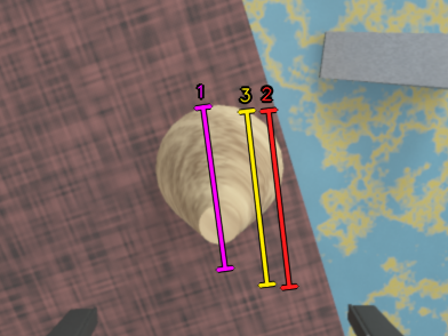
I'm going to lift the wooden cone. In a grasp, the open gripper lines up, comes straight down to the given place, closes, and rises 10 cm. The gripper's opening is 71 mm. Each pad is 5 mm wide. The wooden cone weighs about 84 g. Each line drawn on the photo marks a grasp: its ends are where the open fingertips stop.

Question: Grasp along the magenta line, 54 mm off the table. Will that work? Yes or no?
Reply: Yes
